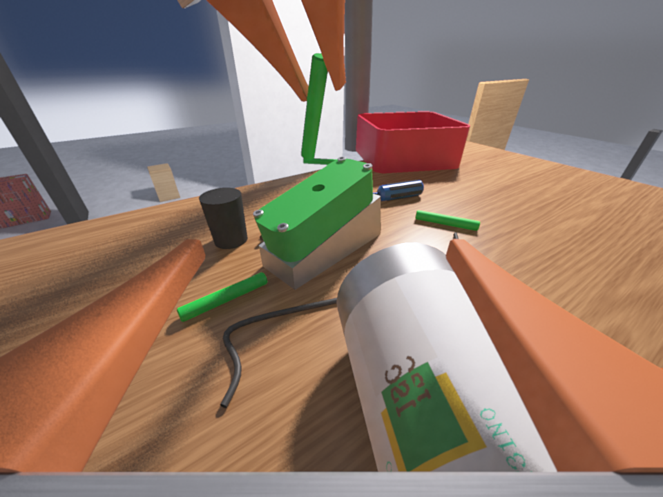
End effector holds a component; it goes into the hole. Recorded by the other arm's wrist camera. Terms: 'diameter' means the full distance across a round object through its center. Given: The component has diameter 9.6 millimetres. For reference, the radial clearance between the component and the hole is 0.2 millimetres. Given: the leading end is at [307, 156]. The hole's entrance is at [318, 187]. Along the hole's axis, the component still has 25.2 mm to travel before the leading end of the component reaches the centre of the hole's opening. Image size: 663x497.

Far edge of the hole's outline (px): [317, 184]
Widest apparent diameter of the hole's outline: 14 px
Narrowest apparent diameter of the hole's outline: 7 px
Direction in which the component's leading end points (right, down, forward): [-0.18, 0.63, 0.76]

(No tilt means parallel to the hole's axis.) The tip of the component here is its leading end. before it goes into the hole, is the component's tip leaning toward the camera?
no

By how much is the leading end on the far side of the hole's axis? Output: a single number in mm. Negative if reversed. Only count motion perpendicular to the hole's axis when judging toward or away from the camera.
0

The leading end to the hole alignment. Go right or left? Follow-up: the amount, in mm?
Right, 3 mm

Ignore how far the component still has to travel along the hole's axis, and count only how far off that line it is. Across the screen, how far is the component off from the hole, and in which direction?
3 mm to the left
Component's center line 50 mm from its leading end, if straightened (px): [289, 70]

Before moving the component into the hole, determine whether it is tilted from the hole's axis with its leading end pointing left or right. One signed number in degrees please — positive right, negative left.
-18

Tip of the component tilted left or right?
Left
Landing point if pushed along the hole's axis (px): [314, 189]
